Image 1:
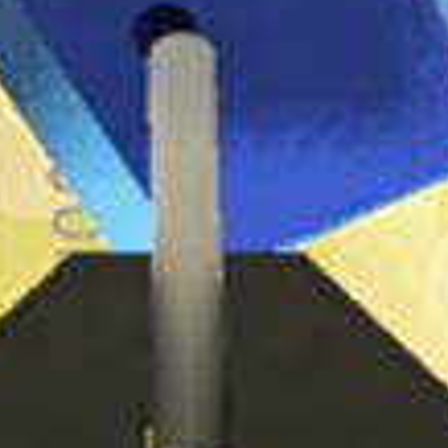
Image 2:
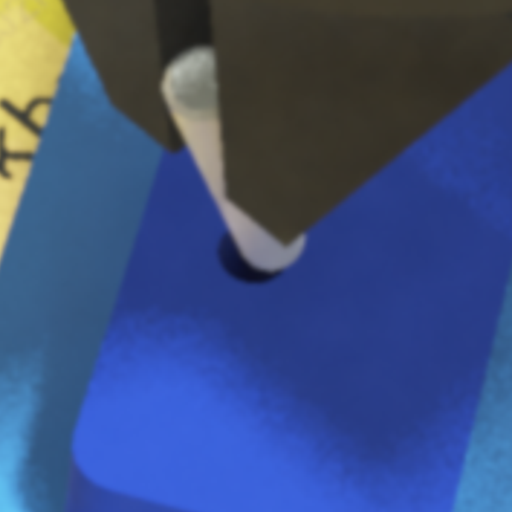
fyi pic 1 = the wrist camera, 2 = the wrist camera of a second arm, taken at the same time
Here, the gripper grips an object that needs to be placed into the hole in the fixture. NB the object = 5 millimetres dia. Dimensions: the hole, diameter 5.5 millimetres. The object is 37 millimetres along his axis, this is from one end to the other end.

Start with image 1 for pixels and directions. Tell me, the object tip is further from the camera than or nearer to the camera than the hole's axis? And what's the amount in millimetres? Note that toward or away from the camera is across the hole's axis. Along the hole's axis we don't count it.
0 mm
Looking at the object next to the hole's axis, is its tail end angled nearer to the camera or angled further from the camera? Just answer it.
Further
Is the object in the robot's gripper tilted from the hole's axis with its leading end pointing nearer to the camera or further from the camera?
Nearer
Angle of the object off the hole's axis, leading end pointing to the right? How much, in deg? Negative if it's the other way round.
-1
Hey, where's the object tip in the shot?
(182, 50)
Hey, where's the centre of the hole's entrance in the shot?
(165, 34)
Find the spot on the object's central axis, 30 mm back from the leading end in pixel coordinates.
(188, 378)
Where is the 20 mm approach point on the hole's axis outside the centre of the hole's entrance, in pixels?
(161, 157)
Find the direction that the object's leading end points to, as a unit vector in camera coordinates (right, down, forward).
[-0.02, -0.84, 0.55]
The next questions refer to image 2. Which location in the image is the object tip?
(272, 240)
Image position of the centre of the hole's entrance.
(253, 253)
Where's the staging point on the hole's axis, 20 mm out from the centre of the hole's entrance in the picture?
(284, 102)
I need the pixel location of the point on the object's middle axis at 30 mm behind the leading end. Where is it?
(216, 116)
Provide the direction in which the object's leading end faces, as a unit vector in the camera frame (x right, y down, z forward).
[0.20, 0.18, 0.96]
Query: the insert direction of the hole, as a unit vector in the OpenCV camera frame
[-0.05, 0.45, 0.89]
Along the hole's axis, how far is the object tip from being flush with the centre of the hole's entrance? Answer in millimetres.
3 mm
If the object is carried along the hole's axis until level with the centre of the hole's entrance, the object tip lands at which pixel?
(267, 263)
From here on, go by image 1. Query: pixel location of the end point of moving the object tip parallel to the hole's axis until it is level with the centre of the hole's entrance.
(182, 32)
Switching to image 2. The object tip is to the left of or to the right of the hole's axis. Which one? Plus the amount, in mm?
Right, 1 mm
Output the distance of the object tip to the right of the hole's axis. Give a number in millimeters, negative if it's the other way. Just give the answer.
1
